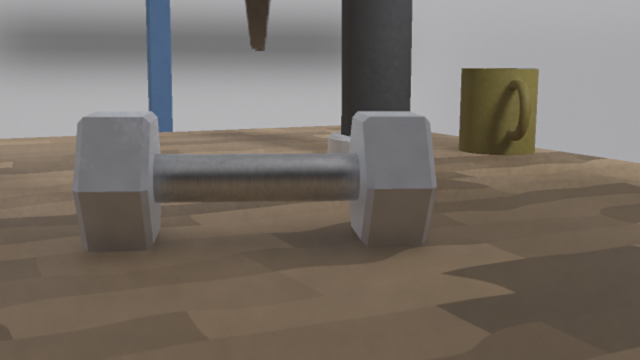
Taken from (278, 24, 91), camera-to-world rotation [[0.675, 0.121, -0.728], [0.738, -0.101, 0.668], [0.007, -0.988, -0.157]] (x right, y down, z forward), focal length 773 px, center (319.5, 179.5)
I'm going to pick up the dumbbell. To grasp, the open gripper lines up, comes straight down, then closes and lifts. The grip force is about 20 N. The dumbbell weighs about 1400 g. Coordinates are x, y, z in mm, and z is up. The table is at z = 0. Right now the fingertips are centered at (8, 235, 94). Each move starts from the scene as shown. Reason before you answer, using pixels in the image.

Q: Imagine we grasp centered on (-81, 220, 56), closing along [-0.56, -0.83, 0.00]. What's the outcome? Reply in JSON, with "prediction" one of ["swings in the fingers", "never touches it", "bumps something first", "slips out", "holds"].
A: Open fingertips: (41, 126) and (214, 125)
Their height above the table: 56 mm
Way in: clear.
The fingers overlap it by 6 mm from their tips.
They meet a corner or a slope.
That's too steep for friction to hold.
Answer: {"prediction": "slips out"}

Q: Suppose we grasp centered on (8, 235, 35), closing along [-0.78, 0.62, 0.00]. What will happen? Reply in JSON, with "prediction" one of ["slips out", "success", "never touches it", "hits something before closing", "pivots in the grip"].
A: Open fingertips: (260, 169) and (258, 201)
Their height above the table: 35 mm
Way in: a finger hits the dumbbell at (264, 154).
Answer: {"prediction": "hits something before closing"}
